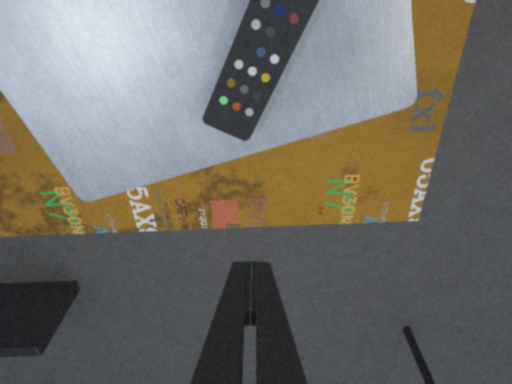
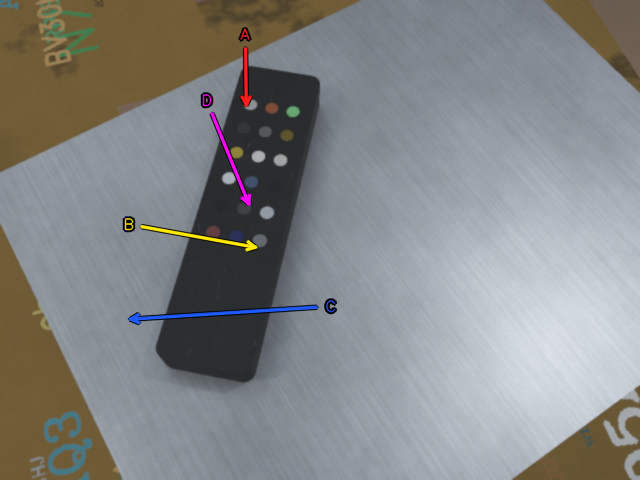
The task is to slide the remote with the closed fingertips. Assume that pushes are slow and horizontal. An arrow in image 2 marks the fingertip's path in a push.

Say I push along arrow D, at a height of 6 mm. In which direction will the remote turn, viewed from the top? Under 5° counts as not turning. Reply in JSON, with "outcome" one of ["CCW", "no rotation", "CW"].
{"outcome": "CW"}
